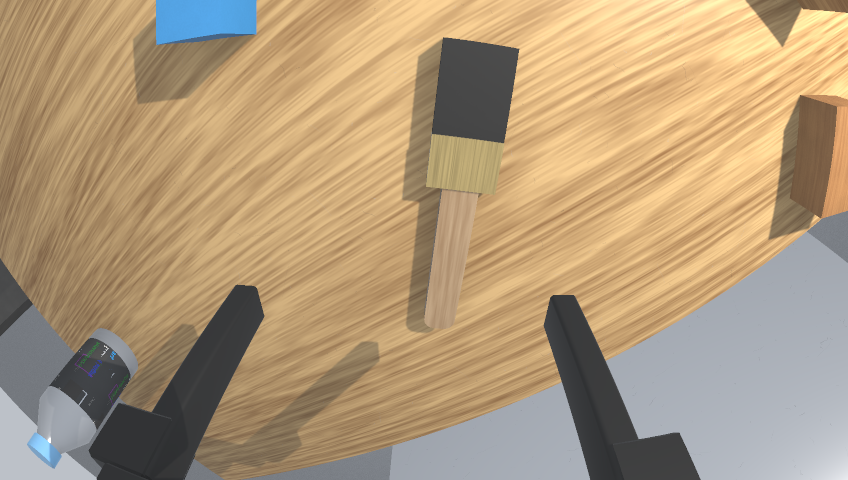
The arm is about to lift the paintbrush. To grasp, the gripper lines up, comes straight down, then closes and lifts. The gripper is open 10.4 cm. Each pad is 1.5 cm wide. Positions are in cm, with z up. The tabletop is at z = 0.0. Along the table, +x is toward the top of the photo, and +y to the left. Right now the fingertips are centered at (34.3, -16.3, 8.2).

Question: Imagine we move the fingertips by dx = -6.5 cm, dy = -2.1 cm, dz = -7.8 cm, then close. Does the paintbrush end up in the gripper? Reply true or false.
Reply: true

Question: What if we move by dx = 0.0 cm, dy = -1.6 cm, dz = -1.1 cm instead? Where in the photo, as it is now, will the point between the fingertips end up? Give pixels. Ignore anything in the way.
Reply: (446, 290)

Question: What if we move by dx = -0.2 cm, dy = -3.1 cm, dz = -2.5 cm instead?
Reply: (482, 274)

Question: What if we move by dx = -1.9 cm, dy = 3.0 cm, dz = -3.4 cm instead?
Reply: (342, 293)

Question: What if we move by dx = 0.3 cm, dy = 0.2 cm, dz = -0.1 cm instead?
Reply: (395, 300)

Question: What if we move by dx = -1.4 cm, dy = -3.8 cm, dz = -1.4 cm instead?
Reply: (498, 315)

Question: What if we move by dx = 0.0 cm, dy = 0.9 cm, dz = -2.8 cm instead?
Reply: (384, 265)

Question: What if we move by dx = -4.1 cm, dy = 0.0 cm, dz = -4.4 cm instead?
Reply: (409, 319)

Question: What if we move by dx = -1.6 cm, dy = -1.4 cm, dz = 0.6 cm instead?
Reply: (439, 354)
